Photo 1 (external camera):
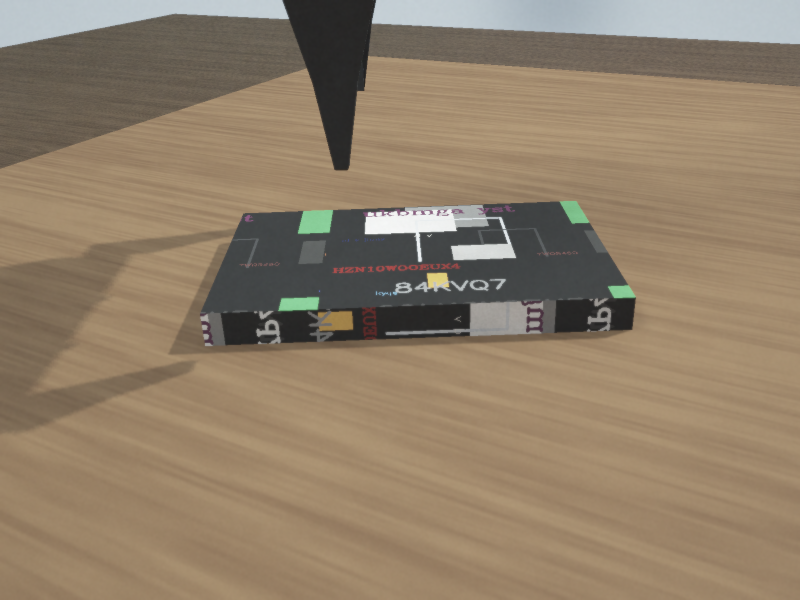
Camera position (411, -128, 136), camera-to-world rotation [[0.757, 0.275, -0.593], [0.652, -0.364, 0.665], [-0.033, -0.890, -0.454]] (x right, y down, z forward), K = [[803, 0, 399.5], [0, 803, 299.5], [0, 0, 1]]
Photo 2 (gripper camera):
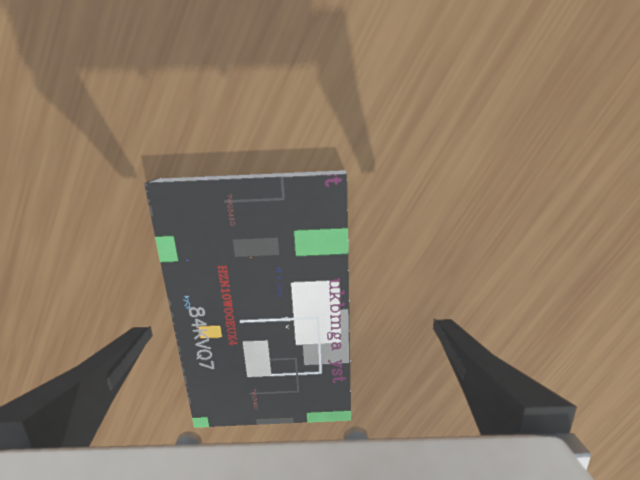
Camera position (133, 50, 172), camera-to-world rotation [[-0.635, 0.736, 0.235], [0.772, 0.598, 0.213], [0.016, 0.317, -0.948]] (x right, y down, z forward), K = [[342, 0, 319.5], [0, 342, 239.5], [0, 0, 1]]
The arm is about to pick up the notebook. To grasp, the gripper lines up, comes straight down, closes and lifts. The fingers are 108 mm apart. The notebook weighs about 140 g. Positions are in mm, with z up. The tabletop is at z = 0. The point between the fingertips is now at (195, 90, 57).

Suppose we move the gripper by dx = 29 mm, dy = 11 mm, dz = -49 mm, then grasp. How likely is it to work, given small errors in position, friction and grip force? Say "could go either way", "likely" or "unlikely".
unlikely

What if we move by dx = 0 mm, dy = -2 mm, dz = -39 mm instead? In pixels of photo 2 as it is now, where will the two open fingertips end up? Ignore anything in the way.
(183, 283) and (403, 277)

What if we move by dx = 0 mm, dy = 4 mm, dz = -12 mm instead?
(172, 319) and (430, 313)
